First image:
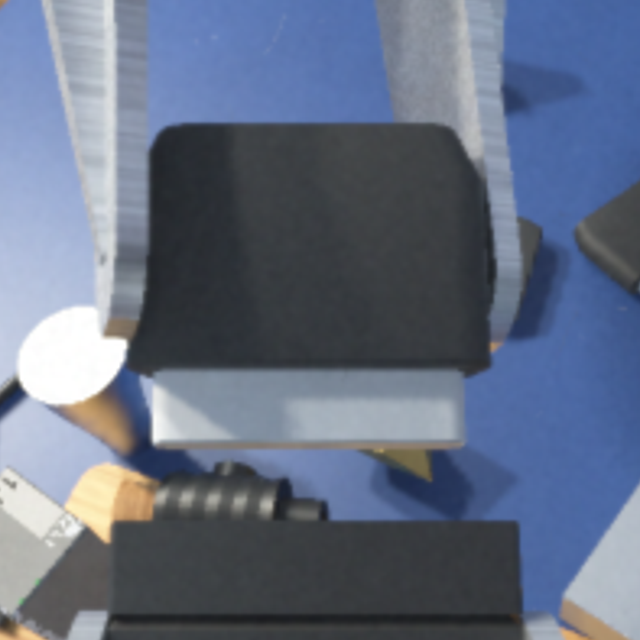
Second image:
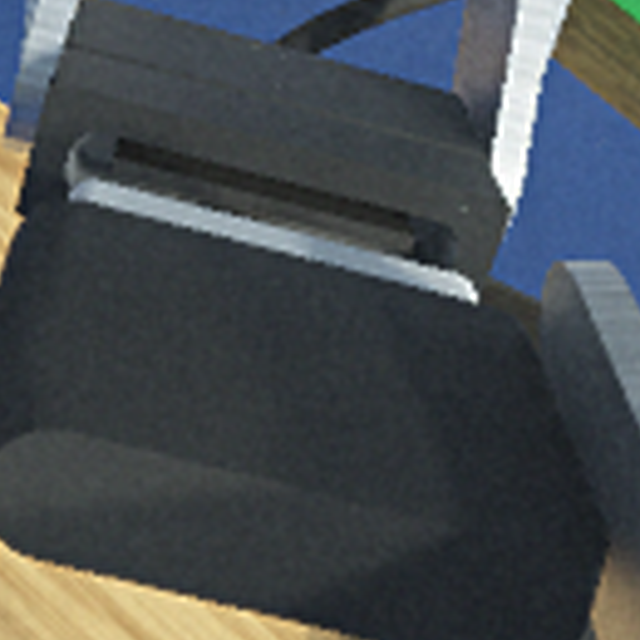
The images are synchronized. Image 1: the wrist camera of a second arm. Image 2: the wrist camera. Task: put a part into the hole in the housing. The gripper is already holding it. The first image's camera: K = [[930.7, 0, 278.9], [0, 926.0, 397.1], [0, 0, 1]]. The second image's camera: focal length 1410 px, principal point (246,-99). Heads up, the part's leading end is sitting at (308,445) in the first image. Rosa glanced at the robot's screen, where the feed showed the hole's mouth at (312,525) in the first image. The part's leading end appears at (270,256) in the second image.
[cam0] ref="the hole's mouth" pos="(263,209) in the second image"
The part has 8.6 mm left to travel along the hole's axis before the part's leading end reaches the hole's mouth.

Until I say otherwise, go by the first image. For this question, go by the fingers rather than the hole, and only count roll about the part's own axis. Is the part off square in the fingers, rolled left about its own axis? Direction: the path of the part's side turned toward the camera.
Yes
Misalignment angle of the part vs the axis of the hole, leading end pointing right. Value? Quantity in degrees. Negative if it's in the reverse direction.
0
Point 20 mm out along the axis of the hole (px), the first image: (311,345)
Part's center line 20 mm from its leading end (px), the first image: (307,271)
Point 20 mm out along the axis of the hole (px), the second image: (270,328)
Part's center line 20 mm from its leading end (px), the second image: (279,394)
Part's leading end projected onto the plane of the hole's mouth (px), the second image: (267,210)
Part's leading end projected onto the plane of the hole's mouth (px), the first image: (309,525)
